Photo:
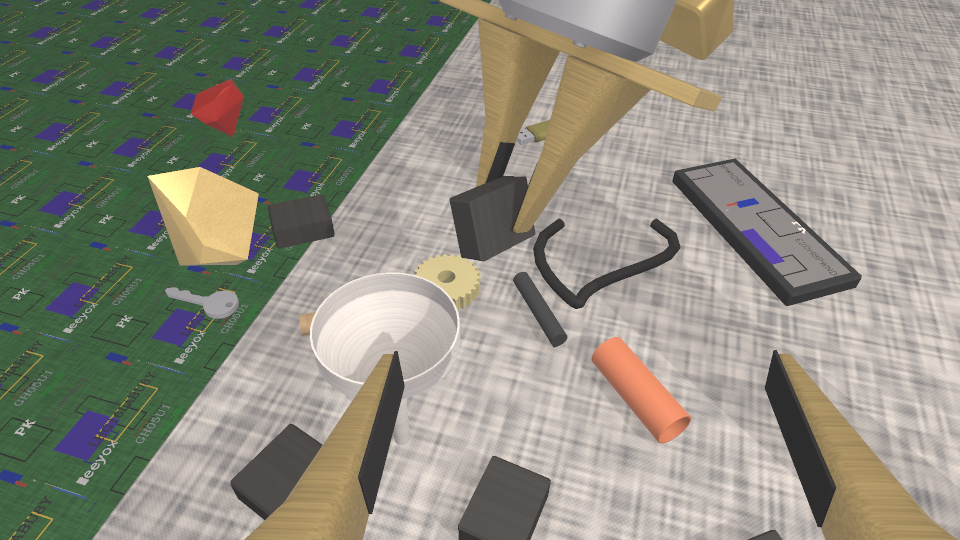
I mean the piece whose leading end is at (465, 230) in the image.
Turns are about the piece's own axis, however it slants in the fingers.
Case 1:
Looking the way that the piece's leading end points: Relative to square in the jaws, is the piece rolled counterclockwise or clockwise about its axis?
clockwise
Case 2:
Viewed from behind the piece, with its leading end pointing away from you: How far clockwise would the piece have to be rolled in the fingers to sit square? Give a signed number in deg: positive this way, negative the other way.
-24.0
